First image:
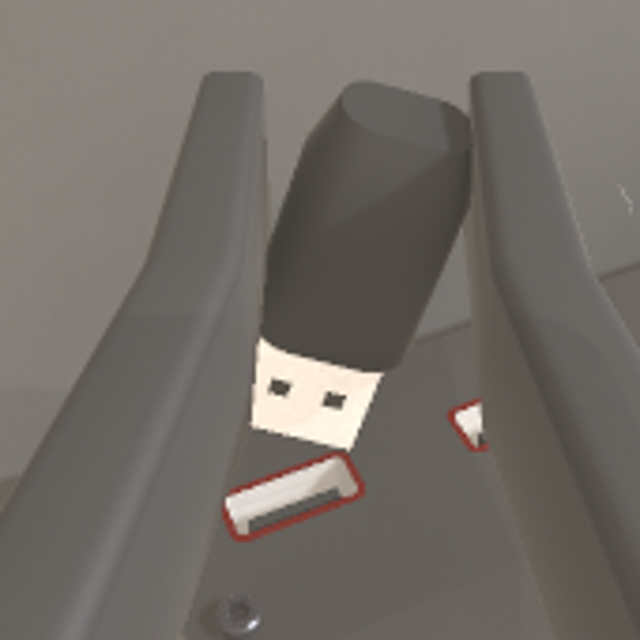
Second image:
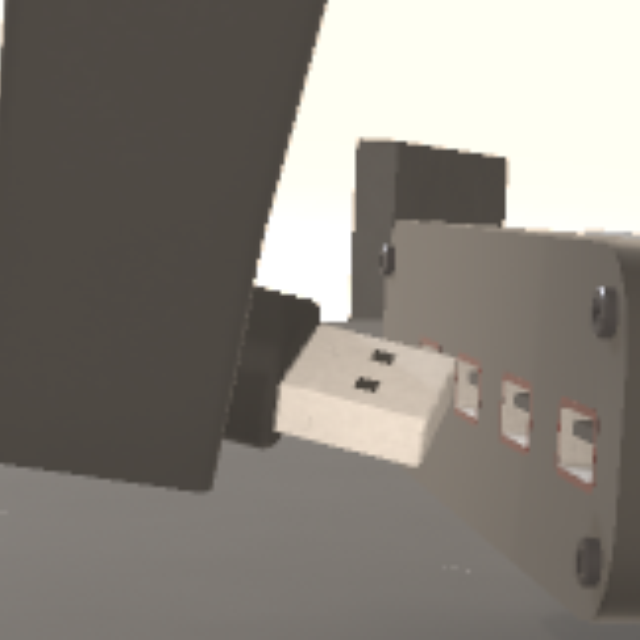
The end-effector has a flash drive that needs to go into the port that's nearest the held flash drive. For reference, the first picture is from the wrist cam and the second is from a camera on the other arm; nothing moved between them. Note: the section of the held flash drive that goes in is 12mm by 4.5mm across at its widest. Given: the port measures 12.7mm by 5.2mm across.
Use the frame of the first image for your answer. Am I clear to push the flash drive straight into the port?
Not yet. Swing the flash drive's back end 20° to the left and 5° away from the viewer, pivoting on its tip. Roll it 24° anticlockwise, as seen from its back end. Move the flash drive 0.6 mm to the left and 2.0 mm away from the viewer. Then slide it straight in.
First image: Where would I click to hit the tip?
(291, 419)
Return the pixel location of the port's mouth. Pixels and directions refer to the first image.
(291, 495)
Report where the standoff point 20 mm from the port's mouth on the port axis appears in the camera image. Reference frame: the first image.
(278, 335)
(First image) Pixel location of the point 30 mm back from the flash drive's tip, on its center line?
(386, 175)
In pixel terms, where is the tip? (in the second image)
(439, 412)
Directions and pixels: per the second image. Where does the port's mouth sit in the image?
(576, 443)
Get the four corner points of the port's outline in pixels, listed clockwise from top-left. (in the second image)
(561, 405), (595, 420), (591, 484), (557, 465)
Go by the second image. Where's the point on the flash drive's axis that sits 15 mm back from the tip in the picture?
(260, 366)
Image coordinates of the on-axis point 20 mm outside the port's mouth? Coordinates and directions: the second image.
(334, 433)
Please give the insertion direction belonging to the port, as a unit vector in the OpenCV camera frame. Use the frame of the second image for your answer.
[0.95, 0.02, 0.30]
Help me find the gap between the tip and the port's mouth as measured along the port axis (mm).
11.6 mm
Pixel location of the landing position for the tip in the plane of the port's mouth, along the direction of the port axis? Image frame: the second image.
(577, 418)
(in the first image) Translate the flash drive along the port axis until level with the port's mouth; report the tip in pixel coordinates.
(298, 510)
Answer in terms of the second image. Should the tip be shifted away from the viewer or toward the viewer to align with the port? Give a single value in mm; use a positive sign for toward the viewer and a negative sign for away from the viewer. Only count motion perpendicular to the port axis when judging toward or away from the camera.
-0.2
